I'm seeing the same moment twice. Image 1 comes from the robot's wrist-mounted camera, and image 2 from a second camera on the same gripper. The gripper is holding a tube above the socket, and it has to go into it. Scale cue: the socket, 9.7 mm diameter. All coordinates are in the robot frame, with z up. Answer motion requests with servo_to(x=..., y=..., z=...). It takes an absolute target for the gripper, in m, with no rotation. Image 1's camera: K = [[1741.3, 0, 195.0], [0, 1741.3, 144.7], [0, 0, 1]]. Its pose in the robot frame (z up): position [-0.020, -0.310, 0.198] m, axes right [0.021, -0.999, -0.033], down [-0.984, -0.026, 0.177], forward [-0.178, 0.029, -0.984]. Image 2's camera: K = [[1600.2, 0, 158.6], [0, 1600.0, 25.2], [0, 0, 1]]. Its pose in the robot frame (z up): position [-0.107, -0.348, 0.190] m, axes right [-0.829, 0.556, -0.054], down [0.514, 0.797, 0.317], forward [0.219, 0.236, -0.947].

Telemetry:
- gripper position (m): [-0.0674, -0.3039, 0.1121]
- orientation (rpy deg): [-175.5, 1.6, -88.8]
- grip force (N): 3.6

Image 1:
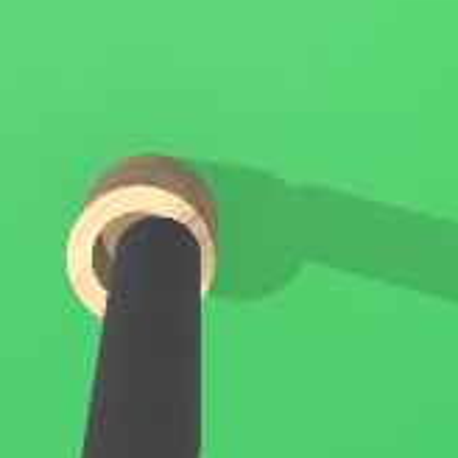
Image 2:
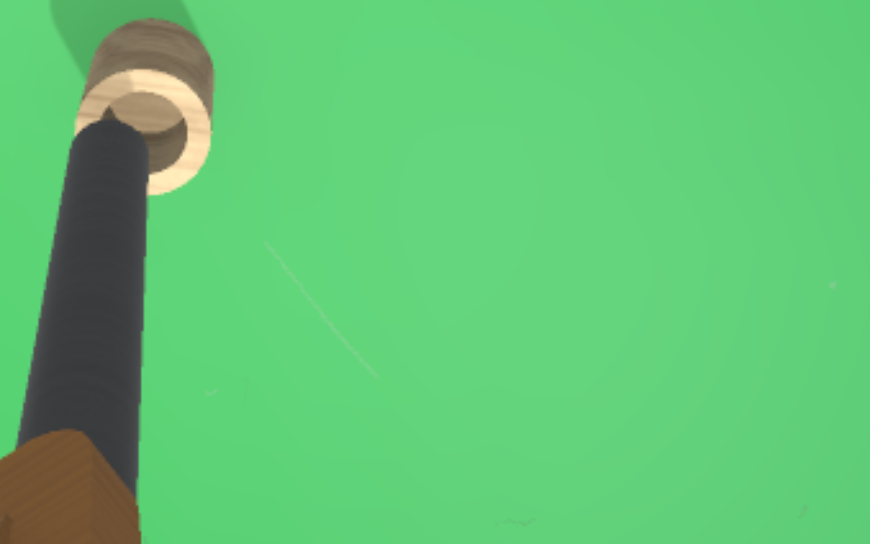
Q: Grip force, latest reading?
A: 3.6 N
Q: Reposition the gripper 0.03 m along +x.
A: servo_to(x=-0.0374, y=-0.3039, z=0.1121)
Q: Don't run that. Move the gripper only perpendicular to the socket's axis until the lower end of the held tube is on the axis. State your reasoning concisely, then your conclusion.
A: Now at [-0.0674, -0.3039, 0.1121]
Move by [-0.0022, 0.0021, 0.0000]
x: -0.0674 - 0.0022 = -0.0696
y: -0.3039 + 0.0021 = -0.3018
z: 0.1121 + 0.0000 = 0.1121
Answer: servo_to(x=-0.0696, y=-0.3018, z=0.1121)
